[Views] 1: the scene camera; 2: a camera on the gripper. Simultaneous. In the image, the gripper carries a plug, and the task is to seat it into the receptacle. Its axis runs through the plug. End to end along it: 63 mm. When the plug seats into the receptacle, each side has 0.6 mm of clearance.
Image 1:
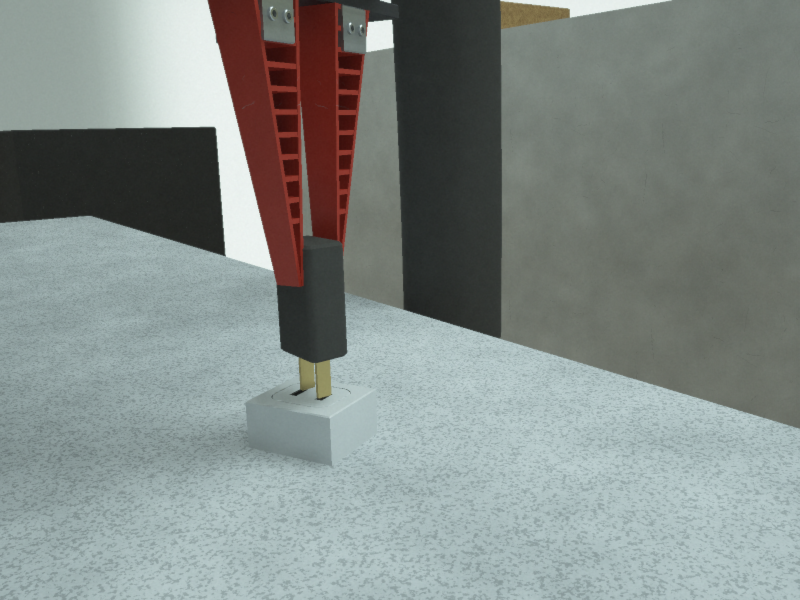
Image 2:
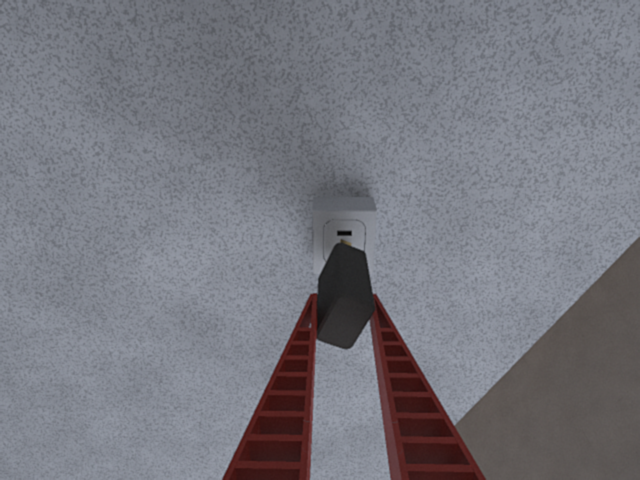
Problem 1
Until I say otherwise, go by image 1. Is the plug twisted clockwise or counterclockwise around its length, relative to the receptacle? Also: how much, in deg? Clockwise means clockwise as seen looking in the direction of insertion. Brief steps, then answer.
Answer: Across its tip, its midline runs from [309, 394] to [322, 390]
Matched to the receptacle, that would run from [311, 395] to [320, 390]
So it's rolled about 24° clockwise
Final answer: Clockwise, 24 degrees
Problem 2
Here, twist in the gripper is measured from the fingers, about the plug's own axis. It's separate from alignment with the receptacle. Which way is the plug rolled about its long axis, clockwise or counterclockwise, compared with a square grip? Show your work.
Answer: Across its tip, its midline runs from [309, 394] to [322, 390]
Square in the fingers, that would run from [311, 395] to [320, 390]
So it's rolled about 24° clockwise
Final answer: Clockwise
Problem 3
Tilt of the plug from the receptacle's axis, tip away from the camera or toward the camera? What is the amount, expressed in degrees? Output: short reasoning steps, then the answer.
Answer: Tip at [315, 392]
50 mm back along its center line: [309, 273]
If it were straight, that would be at [309, 273]
The difference has a component of 0.0 px toward the camera
At about 0.47 px/mm, that's 0.0 / 0.47 = 0.0 mm
Its rear end leans asin(0.0 / 50) = 0° that way
Final answer: 0 degrees
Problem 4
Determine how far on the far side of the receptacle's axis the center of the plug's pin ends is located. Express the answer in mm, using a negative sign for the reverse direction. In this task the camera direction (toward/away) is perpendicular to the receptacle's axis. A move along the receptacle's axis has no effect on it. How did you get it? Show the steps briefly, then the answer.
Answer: Image 1: tip at [315, 392], receptacle at [311, 394]
Image 2: tip at [340, 250], receptacle at [344, 243]
Let g be the gap along the axis, d the offset away from image 1's camera, and s the offset to the right in image 1
s ≈ 1.9 mm
In image 1 it looks 0.6 mm out along the axis: 0.94 g + 0.34 d = 0.6
In image 2 it looks -2.2 mm across the axis (right is positive): 0.86 d + 0.51 s = -2.2
Solving: g = 2.0 mm, d = -3.7 mm
Final answer: -3.7
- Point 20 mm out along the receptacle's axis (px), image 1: [308, 348]
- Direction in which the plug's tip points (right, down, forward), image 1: [0.03, 0.98, 0.22]
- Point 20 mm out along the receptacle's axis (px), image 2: [345, 261]
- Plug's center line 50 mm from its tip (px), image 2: [343, 304]
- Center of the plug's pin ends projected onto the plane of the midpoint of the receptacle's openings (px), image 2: [340, 249]
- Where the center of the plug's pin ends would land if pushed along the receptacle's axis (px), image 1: [316, 397]
